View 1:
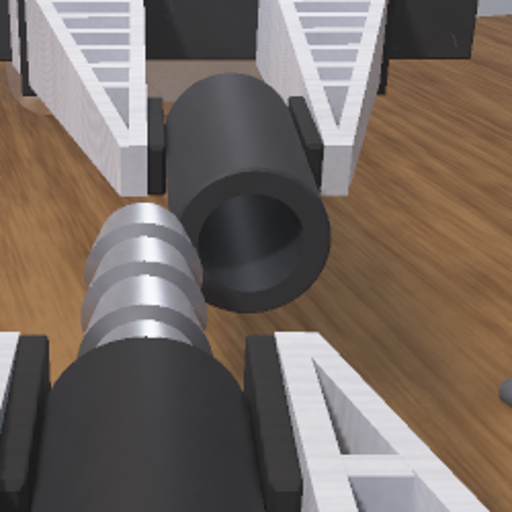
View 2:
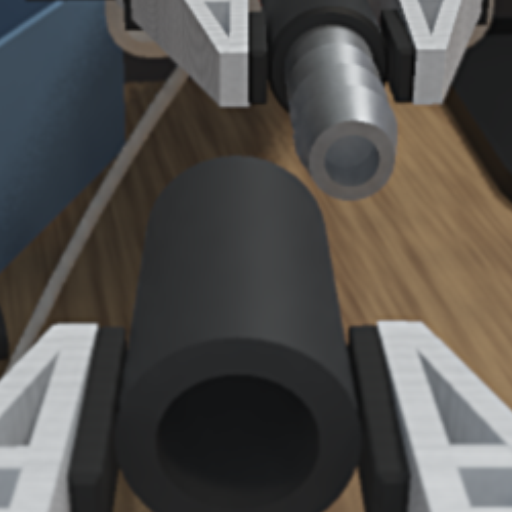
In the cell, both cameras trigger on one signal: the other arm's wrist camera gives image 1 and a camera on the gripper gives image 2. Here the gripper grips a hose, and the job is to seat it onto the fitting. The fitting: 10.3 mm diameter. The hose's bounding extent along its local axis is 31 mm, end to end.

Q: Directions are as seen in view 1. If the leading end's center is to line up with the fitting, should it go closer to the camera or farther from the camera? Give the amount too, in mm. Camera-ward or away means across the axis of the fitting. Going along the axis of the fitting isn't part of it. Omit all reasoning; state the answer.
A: Closer, 5.4 mm
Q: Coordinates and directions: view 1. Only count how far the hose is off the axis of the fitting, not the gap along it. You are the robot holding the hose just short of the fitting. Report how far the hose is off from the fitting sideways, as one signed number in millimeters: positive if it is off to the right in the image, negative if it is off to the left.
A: +10.2 mm
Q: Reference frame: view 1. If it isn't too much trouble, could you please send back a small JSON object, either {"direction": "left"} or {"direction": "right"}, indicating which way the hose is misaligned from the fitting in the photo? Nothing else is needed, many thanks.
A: {"direction": "right"}
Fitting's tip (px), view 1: x=142, y=243
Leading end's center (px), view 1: x=251, y=244
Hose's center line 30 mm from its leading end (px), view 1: x=229, y=140
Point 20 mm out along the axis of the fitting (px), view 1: x=141, y=164
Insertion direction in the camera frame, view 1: [0.01, 0.50, -0.87]
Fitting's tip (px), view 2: x=351, y=161
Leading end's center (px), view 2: x=235, y=239
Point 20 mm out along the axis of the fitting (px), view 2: x=375, y=254
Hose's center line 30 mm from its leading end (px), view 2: x=237, y=431
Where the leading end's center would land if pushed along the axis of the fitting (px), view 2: x=235, y=202
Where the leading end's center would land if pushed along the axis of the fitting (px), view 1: x=259, y=281
